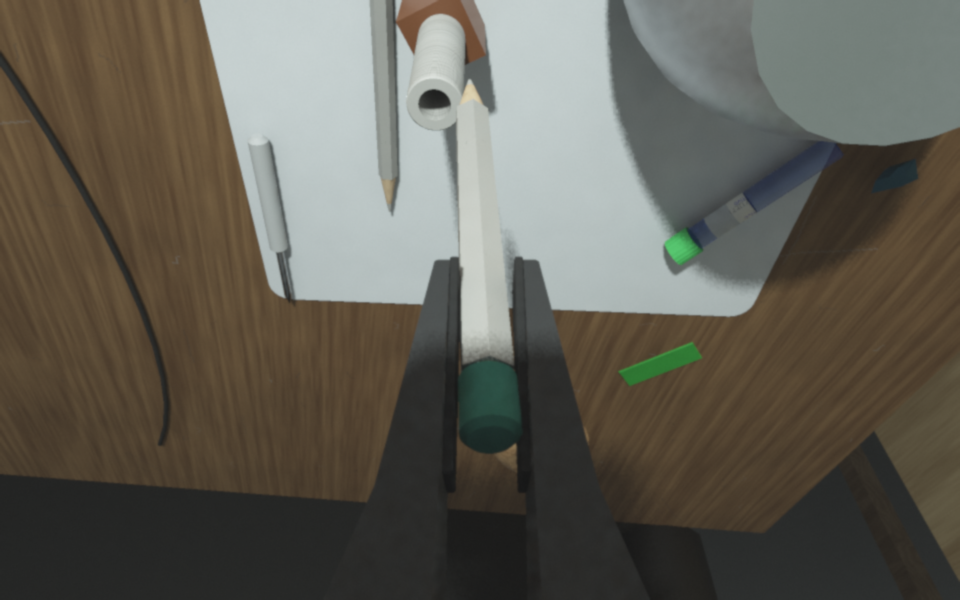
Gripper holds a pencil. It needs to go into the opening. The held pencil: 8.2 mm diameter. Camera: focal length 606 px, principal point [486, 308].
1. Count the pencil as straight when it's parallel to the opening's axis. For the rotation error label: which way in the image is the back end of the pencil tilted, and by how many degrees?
Right, 1.8°
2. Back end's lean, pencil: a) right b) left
a
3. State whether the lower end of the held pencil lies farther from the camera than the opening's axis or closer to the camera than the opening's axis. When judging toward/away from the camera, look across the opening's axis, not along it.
closer
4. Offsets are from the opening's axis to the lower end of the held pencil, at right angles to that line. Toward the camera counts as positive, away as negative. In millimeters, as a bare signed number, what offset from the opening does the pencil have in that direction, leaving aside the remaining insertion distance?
11
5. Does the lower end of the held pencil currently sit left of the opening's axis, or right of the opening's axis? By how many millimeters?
right, 9 mm
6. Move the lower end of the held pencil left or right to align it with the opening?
left
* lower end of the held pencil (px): [469, 80]
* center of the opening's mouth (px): [434, 105]
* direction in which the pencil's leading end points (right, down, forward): [-0.05, -0.69, 0.72]
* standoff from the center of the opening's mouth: 7 mm
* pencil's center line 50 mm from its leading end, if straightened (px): [468, 188]
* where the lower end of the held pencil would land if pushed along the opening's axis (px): [469, 69]
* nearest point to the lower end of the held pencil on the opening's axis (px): [433, 117]
